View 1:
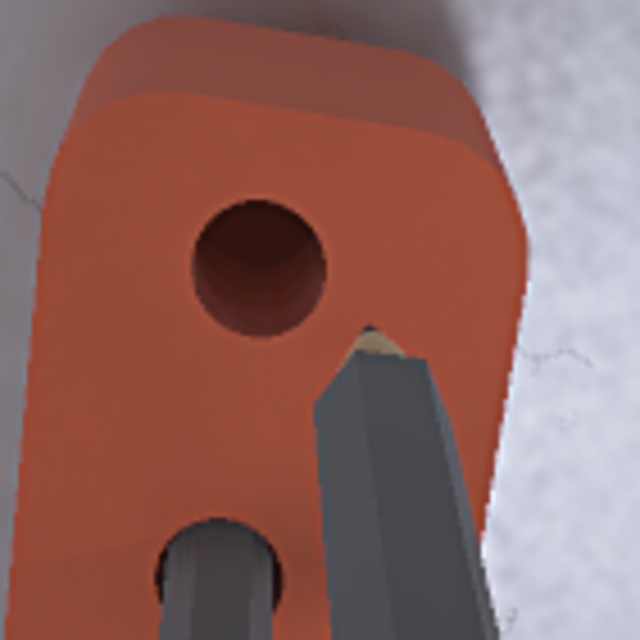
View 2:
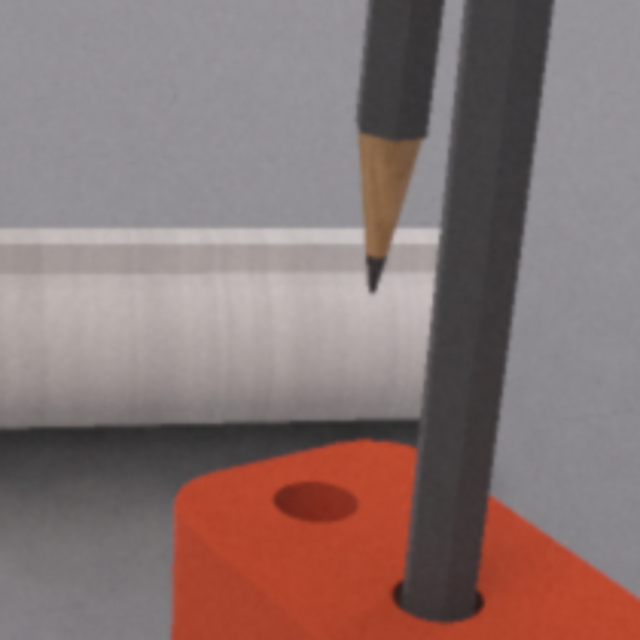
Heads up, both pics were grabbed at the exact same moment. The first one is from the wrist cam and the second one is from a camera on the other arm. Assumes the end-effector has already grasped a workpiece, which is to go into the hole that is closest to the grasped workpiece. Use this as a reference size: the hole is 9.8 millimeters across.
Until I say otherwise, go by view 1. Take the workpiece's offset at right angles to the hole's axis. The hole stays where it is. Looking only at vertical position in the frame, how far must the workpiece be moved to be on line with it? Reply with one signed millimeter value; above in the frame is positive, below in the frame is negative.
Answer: -1.0 mm
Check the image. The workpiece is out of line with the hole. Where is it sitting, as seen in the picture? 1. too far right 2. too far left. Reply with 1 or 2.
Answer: 1
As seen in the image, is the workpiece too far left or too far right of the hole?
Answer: Too far right
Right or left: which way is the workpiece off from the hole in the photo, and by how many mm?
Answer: Right, 7.2 mm
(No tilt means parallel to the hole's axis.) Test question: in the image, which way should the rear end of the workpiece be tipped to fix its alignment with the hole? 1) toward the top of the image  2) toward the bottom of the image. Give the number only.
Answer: 1
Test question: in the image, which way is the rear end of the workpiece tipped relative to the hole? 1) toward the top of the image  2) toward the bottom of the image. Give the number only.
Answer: 2
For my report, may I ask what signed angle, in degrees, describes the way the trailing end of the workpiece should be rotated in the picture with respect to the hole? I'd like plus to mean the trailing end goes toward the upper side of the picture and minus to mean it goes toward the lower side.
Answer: +2°
